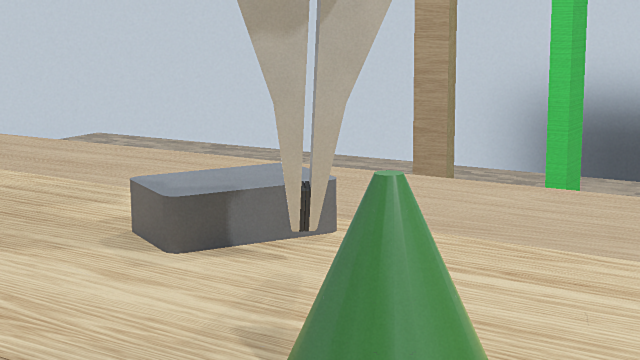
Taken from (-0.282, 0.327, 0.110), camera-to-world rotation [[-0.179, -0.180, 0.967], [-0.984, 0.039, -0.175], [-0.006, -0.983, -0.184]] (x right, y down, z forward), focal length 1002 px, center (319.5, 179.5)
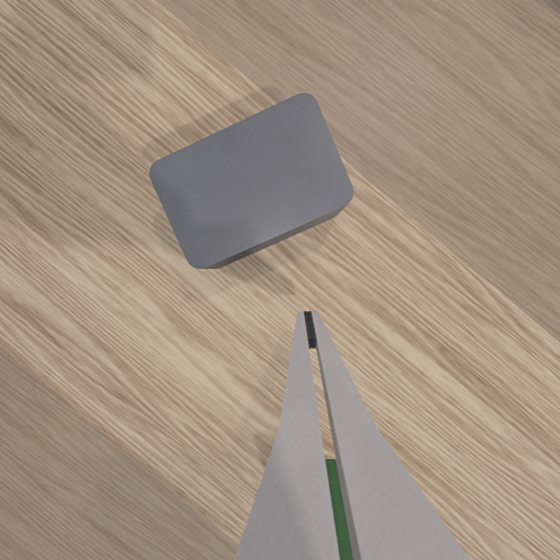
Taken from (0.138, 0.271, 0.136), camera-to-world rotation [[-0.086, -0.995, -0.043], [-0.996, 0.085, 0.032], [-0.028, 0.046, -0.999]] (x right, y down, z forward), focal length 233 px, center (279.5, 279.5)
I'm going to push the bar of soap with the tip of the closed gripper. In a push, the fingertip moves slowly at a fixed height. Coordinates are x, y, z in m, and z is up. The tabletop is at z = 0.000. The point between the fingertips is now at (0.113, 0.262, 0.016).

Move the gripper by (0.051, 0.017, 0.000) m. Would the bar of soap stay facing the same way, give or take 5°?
Yes

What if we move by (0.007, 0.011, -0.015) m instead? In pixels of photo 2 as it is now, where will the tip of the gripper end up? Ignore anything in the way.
(285, 299)
